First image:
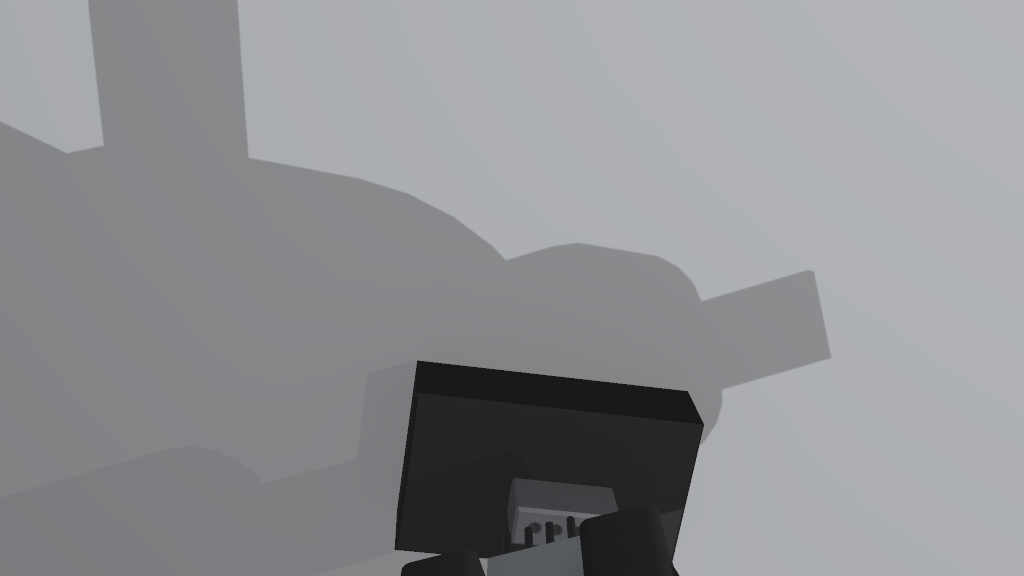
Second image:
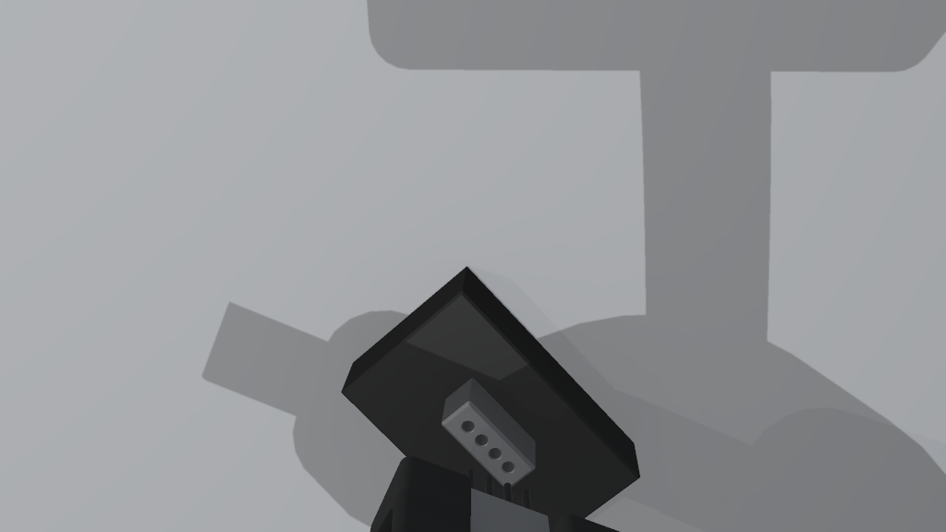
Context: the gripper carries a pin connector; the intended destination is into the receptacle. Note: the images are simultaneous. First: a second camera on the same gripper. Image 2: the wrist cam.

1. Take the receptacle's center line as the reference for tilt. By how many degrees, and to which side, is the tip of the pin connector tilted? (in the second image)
3° to the left

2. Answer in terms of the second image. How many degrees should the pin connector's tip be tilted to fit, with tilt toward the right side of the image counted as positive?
3°

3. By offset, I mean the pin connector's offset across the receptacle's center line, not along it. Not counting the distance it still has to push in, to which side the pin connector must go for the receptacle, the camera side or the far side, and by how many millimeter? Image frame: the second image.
To the camera side, 3.7 mm.

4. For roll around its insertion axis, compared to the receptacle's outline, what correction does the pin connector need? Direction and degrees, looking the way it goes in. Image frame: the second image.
Clockwise 25°

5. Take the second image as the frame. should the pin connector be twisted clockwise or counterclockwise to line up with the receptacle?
clockwise

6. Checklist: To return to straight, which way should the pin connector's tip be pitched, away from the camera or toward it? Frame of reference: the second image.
The tip should be pitched 2° away from the camera.

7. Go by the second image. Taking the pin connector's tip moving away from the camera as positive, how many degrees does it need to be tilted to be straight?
2°

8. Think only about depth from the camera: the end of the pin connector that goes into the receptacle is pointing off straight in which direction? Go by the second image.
Toward the camera

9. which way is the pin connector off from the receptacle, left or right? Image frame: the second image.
right
